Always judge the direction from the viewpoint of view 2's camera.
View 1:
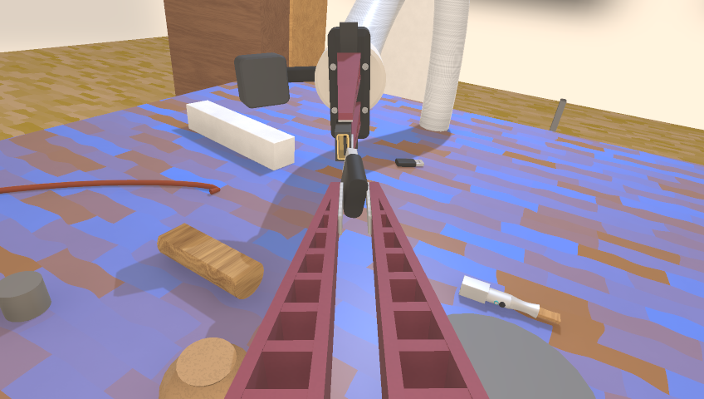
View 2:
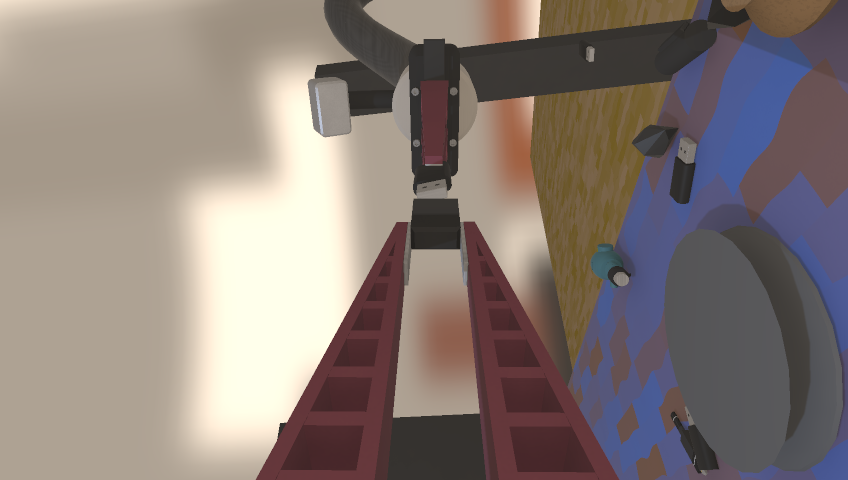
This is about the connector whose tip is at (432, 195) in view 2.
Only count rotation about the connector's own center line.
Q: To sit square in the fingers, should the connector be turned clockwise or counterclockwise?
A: clockwise
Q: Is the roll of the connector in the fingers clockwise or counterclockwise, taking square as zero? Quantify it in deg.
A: counterclockwise, 12°
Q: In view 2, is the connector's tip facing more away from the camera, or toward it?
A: toward
